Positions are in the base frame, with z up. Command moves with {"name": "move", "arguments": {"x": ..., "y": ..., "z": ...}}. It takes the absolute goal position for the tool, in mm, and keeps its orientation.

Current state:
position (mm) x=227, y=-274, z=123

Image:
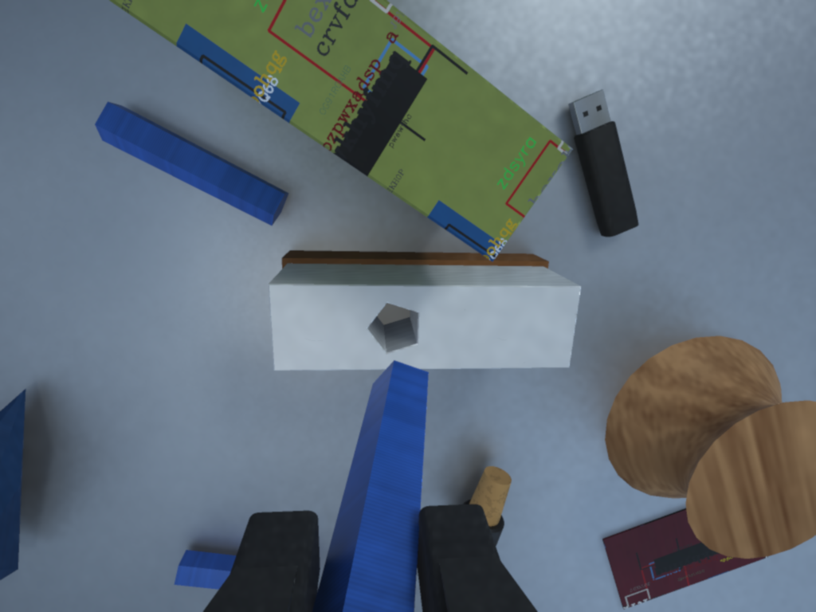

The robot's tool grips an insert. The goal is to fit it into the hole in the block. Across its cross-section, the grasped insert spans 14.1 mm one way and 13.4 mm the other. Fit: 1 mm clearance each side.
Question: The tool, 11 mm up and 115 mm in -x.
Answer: {"name": "move", "arguments": {"x": 112, "y": -274, "z": 134}}
